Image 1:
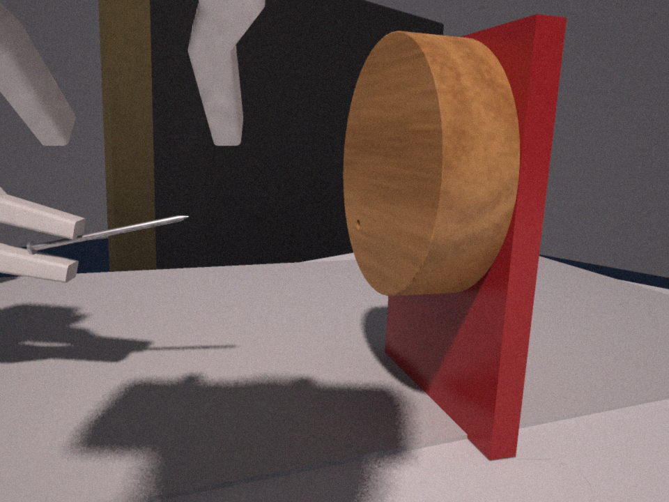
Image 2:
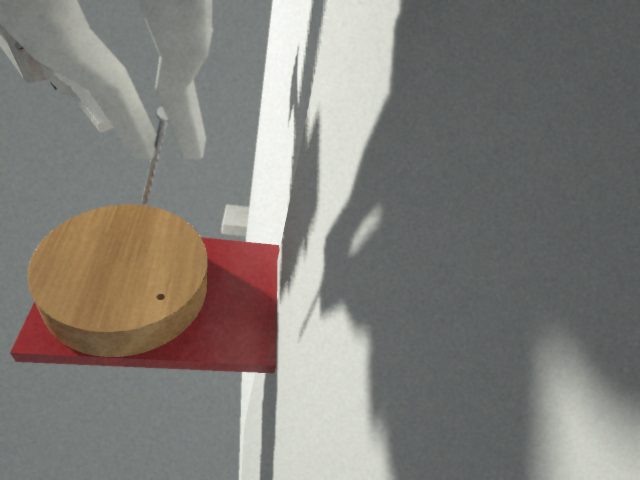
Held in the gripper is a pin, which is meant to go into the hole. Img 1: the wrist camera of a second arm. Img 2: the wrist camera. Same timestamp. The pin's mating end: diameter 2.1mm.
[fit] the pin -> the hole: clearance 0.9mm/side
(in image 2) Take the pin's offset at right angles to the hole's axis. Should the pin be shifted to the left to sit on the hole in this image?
No

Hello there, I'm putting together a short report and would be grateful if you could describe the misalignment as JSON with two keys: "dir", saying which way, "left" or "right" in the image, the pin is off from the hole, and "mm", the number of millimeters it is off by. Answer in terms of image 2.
{"dir": "left", "mm": 3.1}

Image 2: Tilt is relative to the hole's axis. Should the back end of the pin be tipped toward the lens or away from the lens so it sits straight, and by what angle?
Away from the lens, 19.1°

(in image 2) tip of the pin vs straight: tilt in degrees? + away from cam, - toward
+19.1°

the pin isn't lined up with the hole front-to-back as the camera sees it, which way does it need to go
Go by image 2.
forward, toward the camera

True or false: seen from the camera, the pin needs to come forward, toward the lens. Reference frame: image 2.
True

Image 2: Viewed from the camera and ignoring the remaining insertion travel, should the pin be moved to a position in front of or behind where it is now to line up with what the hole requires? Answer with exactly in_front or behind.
in_front

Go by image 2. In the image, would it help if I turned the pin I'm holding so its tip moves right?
Yes
